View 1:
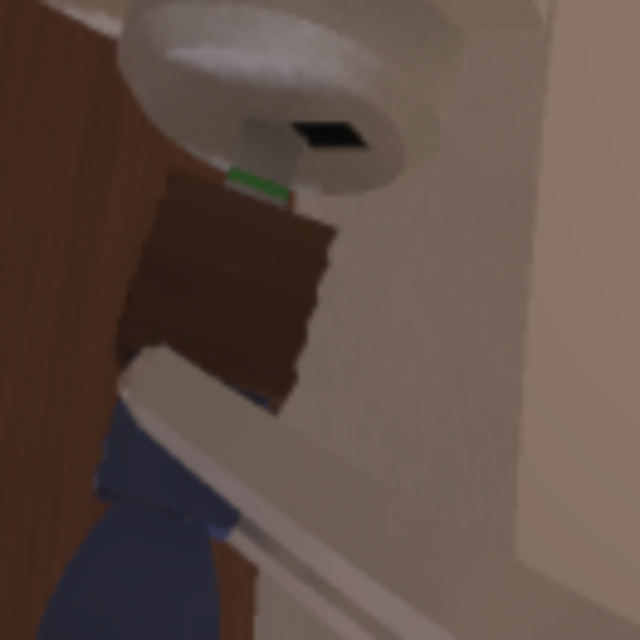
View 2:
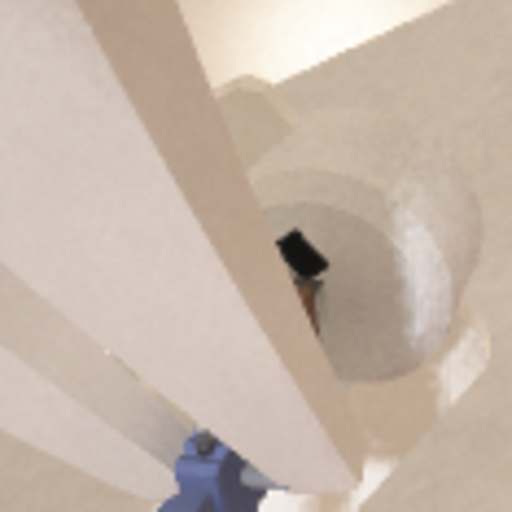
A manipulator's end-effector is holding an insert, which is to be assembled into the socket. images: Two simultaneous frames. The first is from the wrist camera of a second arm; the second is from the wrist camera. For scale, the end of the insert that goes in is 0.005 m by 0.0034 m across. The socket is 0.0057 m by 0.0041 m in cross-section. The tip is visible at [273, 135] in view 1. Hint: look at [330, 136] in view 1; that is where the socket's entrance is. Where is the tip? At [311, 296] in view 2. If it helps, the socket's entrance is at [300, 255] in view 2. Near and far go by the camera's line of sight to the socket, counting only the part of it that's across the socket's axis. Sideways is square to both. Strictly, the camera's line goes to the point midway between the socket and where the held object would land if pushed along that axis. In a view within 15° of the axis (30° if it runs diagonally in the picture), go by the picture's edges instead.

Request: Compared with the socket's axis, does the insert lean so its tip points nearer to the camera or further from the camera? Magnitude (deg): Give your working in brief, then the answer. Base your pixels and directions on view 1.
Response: If it were straight, the insert would be seen about 65° from end-on
It's seen about 65° from end-on
Its tail end leans 65 - 65 = 0°
=> 0°
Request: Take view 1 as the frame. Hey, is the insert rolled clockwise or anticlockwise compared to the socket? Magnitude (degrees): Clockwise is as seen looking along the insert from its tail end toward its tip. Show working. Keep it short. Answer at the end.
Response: Across its tip, its midline runs from [245, 124] to [302, 146]
Matched to the socket, that would run from [248, 134] to [299, 136]
So it's rolled about 38° clockwise
=> 38° clockwise
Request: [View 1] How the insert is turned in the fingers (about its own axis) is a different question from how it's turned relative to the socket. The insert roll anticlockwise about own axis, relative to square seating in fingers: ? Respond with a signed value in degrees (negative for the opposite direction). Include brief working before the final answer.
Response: Across its tip, its midline runs from [245, 124] to [302, 146]
Square in the fingers, that would run from [244, 127] to [303, 143]
So it's rolled about 13° clockwise
=> -13
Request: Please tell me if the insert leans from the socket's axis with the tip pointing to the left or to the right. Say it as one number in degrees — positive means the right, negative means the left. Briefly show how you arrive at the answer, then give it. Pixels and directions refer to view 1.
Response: Tip at [273, 135]
30 mm back along its center line: [169, 488]
If it were straight, that would be at [186, 494]
The difference has a component of 18.4 px to the left
At about 13.48 px/mm, that's 18.4 / 13.48 = 1.4 mm
Its tail end leans asin(1.4 / 30) = 3° that way, so its tip points to the right
=> 3
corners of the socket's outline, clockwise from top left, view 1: [289, 123], [350, 123], [371, 149], [312, 148]
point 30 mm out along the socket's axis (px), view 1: [248, 494]
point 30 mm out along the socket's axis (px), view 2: [196, 442]
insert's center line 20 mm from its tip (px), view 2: [248, 424]
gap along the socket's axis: 1.0 mm
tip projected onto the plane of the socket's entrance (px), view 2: [314, 291]
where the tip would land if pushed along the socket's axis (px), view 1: [276, 124]
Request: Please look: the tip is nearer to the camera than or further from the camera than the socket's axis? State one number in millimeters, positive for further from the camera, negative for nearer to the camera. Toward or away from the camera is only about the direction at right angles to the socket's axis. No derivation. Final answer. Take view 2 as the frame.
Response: 3.3
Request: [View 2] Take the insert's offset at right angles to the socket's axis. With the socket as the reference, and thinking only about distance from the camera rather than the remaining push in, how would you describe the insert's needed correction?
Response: Closer to the camera
